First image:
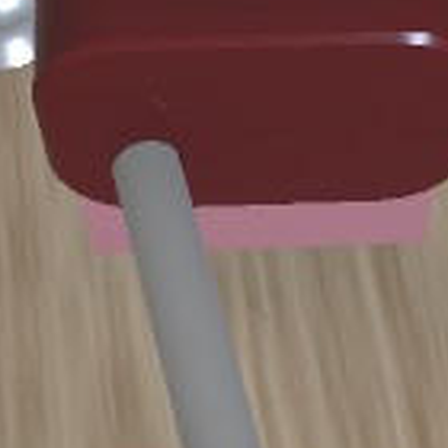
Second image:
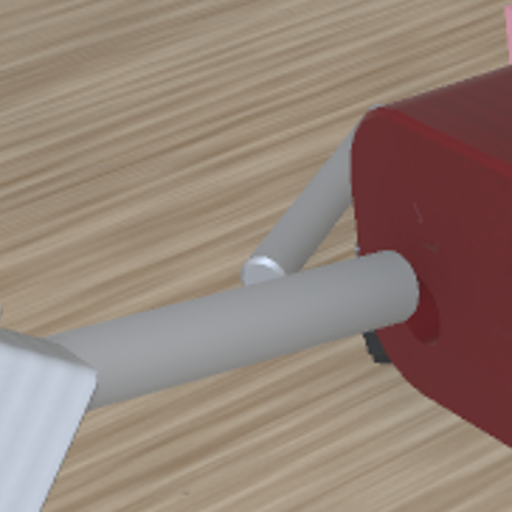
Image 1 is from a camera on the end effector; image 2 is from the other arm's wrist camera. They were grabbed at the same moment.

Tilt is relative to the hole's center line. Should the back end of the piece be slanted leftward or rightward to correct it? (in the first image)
It should be slanted leftward.
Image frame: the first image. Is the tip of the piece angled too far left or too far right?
Too far left
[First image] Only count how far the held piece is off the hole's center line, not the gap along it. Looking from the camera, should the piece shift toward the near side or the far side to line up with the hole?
Far side
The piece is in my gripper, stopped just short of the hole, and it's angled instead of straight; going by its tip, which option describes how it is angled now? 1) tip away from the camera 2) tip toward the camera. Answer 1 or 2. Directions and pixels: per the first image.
1
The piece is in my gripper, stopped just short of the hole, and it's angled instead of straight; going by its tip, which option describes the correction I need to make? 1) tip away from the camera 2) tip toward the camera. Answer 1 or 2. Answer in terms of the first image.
2
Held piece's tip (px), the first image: (144, 160)
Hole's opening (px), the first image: (149, 161)
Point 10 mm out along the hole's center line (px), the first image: (150, 246)
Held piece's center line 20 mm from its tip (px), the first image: (185, 313)
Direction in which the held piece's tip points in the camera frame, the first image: [-0.25, -0.81, 0.54]
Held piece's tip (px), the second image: (397, 284)
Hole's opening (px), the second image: (418, 309)
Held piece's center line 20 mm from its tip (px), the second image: (231, 329)
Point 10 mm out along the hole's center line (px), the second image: (326, 344)
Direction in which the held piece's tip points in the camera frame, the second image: [0.56, -0.18, 0.81]
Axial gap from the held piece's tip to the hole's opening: 1.8 mm
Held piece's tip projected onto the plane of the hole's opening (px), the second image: (413, 278)
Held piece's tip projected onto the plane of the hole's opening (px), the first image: (144, 145)
